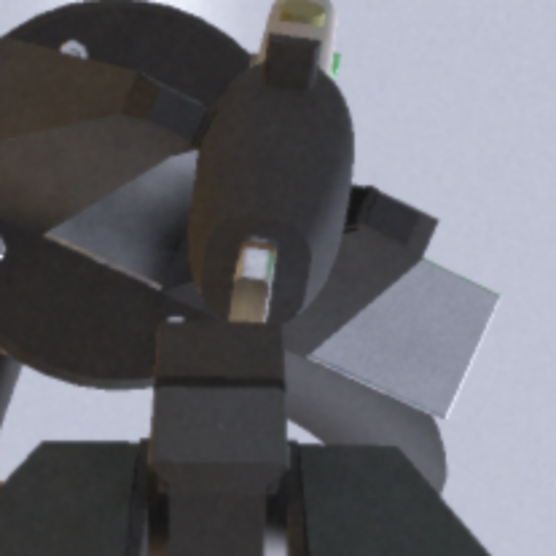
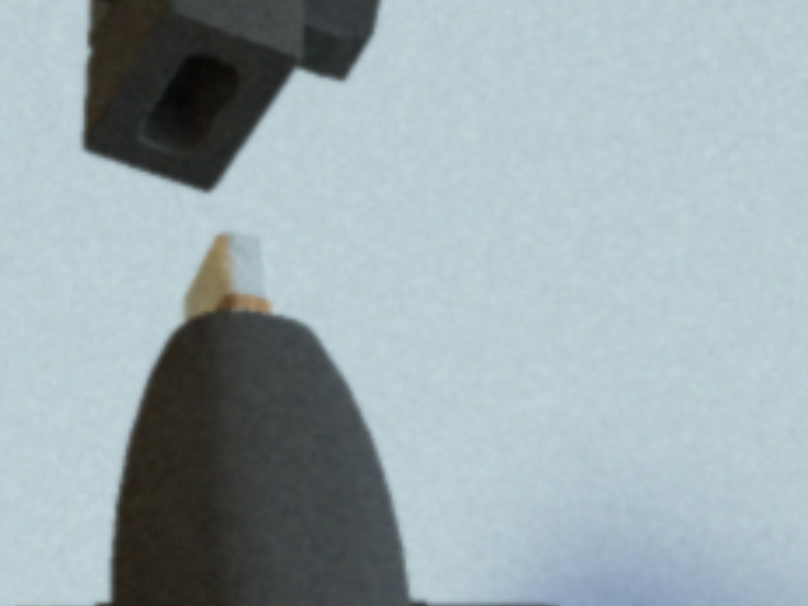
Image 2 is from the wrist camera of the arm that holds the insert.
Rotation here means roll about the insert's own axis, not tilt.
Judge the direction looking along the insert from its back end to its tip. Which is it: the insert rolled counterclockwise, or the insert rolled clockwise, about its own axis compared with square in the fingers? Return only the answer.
clockwise
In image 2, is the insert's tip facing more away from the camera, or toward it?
away
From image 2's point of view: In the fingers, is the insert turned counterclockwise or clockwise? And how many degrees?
21.0° clockwise
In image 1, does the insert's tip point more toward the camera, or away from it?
toward
